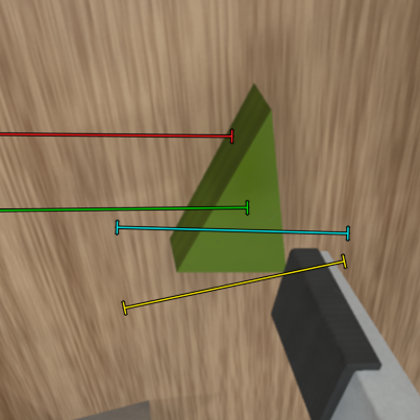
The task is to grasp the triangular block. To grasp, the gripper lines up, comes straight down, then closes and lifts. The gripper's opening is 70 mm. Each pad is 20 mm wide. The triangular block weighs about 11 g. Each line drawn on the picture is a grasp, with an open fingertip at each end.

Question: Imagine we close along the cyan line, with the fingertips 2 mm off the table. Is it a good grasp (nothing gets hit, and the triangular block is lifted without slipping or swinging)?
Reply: Yes.
